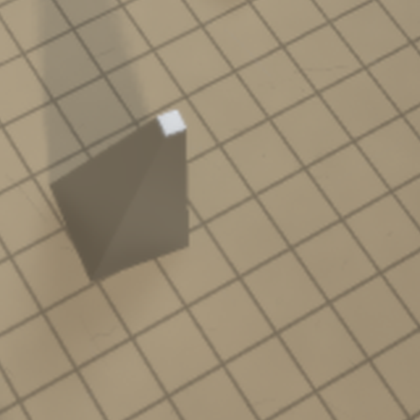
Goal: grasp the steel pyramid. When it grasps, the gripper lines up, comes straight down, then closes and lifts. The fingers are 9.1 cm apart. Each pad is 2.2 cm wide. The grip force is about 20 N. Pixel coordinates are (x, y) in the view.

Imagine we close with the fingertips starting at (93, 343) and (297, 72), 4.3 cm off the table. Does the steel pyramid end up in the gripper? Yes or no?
No
